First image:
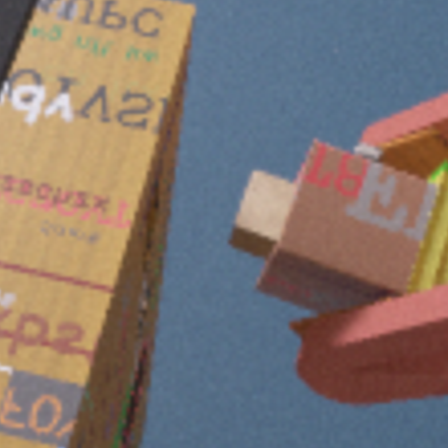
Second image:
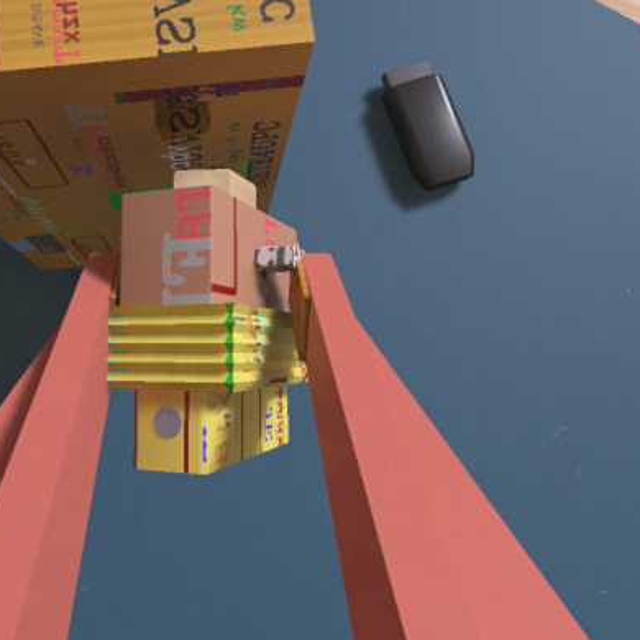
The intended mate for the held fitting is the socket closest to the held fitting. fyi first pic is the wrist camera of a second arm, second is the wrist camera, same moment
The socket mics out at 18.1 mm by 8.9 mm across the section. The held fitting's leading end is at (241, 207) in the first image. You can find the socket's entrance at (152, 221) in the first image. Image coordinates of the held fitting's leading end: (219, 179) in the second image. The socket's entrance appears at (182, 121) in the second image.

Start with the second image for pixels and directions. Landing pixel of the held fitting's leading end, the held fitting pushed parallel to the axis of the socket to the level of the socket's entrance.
(213, 117)

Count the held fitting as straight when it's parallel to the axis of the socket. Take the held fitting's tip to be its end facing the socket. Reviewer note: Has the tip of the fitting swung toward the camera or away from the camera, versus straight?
The tip has swung 4.8° toward the camera.

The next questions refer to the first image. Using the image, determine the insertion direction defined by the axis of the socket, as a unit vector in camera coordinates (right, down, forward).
[-0.97, -0.21, 0.08]

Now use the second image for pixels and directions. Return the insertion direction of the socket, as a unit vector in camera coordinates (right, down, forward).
[-0.10, -0.97, 0.22]

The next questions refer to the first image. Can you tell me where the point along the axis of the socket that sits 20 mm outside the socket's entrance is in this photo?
(300, 254)

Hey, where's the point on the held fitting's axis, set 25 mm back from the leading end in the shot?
(418, 272)

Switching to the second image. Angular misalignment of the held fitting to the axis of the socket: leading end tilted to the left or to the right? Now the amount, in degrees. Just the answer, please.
Right, 5.9 deg

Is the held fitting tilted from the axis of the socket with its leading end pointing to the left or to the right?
Right

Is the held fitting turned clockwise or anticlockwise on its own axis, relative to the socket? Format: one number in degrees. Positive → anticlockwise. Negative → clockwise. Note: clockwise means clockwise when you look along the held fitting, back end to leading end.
23.8

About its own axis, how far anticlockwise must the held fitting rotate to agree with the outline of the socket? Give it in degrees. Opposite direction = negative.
-23.8

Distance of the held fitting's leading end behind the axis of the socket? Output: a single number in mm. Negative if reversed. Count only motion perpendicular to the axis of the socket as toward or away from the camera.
0

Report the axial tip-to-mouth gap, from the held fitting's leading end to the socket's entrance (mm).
11 mm

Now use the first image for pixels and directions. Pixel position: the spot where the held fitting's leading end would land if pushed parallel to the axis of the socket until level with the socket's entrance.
(160, 189)

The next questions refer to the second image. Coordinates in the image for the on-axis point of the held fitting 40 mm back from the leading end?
(220, 430)

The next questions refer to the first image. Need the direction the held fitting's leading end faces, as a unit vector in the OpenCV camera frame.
[-0.94, -0.33, 0.09]
